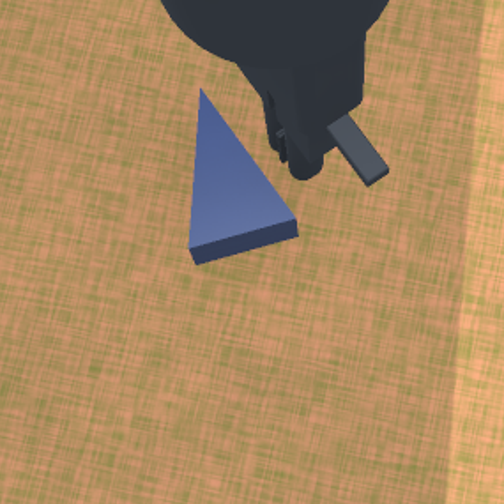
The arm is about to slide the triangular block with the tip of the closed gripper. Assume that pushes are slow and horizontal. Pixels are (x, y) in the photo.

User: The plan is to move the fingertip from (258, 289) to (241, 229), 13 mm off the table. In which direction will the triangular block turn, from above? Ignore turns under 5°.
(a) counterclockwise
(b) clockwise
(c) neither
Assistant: c
